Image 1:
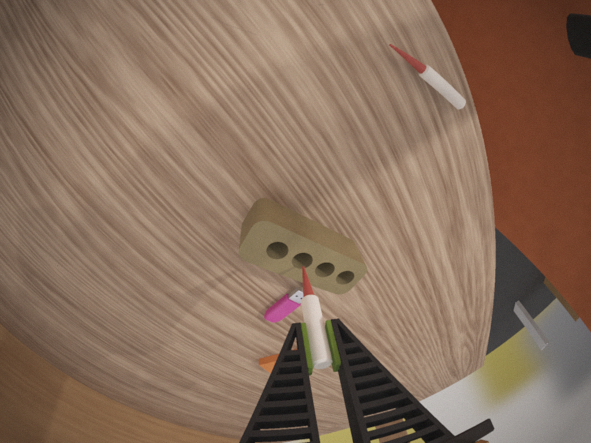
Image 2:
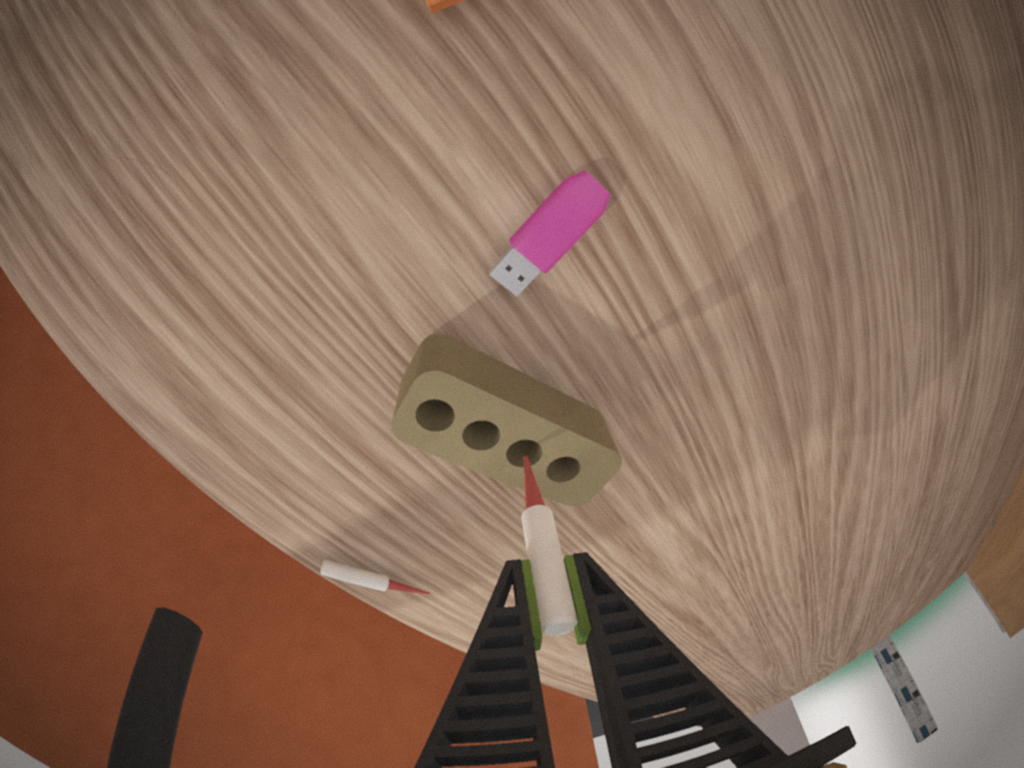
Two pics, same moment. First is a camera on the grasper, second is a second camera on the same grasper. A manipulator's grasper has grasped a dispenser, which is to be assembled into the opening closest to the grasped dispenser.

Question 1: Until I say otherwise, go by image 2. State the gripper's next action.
It's lined up and straight, so guide it straight in.
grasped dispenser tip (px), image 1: [303, 267]
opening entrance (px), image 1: [302, 260]
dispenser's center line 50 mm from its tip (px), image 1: [317, 339]
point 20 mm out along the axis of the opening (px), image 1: [307, 285]
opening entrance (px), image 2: [524, 453]
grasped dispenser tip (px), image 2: [525, 457]
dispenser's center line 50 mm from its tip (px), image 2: [550, 583]
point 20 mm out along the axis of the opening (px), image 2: [532, 495]
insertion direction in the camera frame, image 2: [-0.10, -0.52, 0.85]
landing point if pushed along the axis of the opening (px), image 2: [524, 450]
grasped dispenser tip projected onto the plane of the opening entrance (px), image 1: [302, 262]
